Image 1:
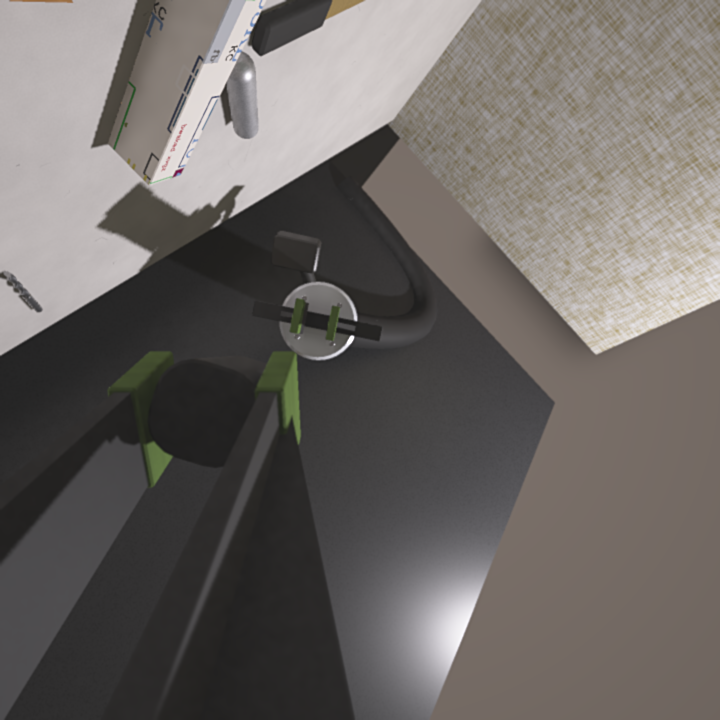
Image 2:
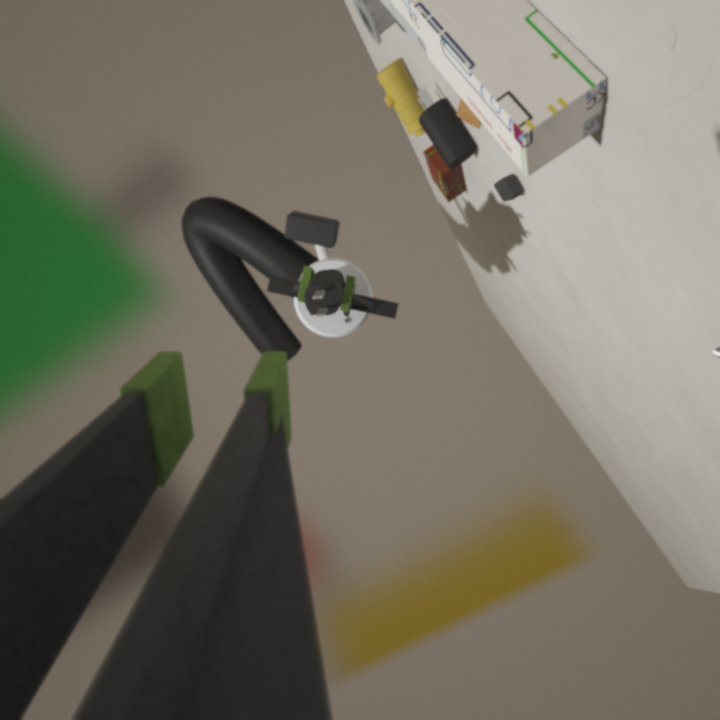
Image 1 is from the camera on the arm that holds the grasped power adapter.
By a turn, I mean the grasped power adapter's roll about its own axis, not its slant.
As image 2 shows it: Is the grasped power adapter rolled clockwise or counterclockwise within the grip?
Counterclockwise
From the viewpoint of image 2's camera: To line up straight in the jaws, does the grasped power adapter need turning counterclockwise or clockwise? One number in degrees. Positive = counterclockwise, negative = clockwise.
-17
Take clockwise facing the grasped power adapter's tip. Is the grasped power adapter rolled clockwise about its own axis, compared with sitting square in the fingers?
No
